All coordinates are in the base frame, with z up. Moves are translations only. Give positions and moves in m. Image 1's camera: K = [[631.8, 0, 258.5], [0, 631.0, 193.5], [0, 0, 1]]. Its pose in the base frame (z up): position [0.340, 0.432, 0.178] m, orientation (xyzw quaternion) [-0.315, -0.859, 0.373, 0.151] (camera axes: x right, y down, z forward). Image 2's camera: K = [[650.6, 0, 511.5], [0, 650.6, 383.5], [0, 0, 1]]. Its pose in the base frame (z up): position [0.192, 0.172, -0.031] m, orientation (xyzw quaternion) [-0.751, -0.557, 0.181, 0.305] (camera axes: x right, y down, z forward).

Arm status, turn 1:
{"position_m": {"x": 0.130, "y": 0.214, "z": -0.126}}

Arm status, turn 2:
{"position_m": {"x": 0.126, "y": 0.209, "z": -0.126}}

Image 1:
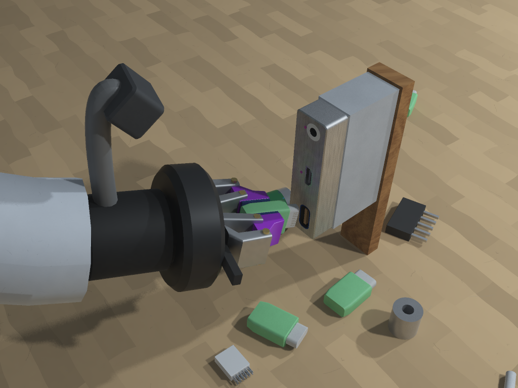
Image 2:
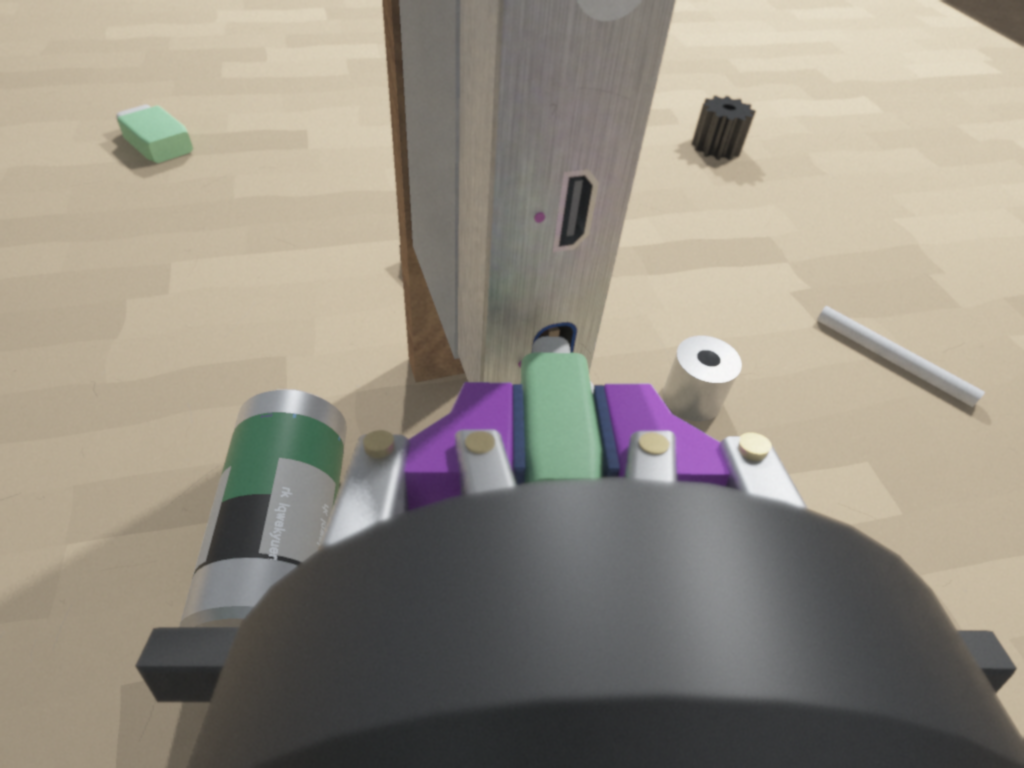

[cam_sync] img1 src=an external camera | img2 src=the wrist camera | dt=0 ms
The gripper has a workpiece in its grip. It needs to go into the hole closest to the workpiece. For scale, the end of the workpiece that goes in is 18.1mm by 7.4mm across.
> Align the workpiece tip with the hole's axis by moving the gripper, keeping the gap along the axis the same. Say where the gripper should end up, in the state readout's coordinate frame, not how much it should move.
{"x": 0.126, "y": 0.212, "z": -0.129}
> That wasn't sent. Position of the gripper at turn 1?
{"x": 0.130, "y": 0.214, "z": -0.126}
